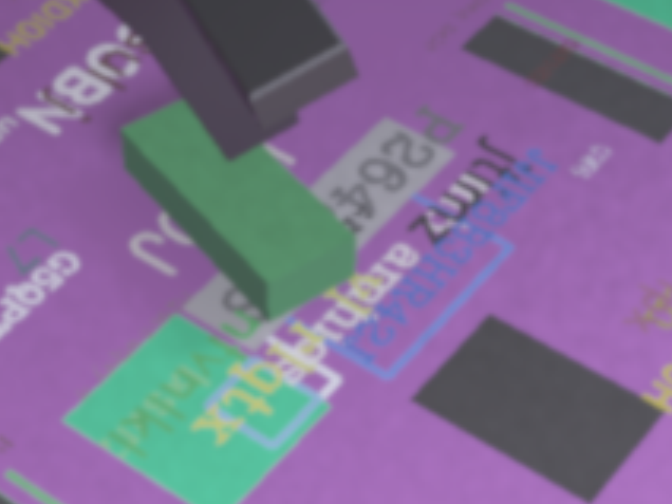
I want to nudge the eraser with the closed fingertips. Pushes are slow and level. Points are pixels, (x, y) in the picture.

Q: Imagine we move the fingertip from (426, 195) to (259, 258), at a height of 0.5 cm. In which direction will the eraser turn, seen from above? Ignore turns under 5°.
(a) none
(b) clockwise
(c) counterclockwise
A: b
